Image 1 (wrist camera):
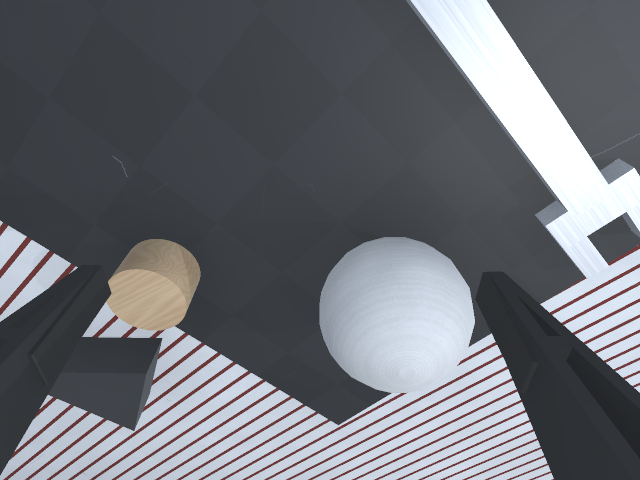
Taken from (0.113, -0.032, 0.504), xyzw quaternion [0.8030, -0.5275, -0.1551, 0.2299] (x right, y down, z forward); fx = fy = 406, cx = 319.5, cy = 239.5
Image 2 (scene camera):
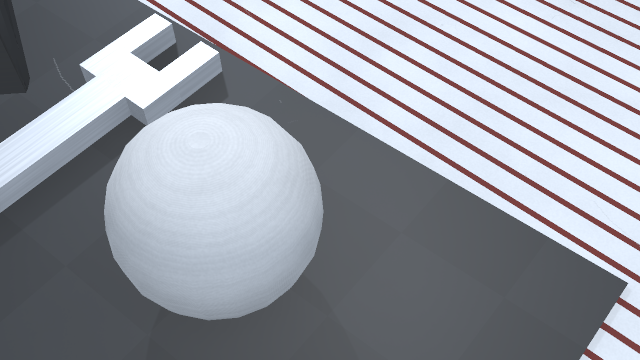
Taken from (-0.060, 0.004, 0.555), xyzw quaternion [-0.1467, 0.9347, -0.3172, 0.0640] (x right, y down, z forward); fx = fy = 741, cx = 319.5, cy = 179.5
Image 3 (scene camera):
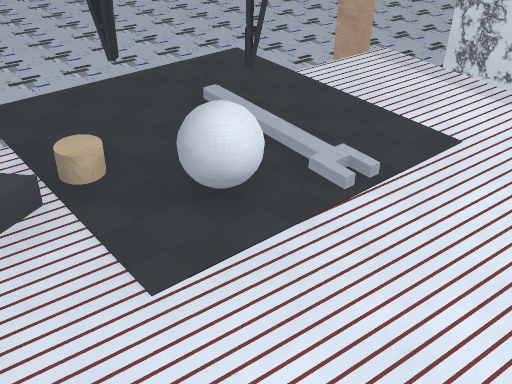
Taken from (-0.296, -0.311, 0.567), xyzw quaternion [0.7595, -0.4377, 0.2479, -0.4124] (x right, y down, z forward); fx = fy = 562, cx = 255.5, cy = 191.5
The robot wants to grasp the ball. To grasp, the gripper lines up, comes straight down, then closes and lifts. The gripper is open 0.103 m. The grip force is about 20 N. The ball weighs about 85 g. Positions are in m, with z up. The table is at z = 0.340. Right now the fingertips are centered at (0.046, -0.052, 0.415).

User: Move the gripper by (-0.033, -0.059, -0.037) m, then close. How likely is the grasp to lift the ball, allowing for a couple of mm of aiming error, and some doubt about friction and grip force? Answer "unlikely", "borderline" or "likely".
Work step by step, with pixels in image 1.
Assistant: Open fingertips: (277, 327) and (520, 331)
Their height above the table: 0.039 m
Way in: clear.
The fingers overlap it by 0.026 m from their tips.
Width at the pads: 0.062 m
Once gripped, the pads press on it about 10° from head-on.
Weight: about 85 g
Center of mass: (394, 312), 0.004 m horizontally from the middle of where it's gripped
The pads can hold that.
Answer: likely

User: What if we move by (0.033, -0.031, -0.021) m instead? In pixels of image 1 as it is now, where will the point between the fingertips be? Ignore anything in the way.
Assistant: (436, 190)

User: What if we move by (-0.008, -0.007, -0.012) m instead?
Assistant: (306, 284)

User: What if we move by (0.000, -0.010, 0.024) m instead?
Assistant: (328, 360)

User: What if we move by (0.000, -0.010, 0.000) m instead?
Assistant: (326, 293)

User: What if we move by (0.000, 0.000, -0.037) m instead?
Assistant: (299, 217)

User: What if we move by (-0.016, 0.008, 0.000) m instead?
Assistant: (246, 312)

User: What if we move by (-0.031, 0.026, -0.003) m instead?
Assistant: (178, 323)
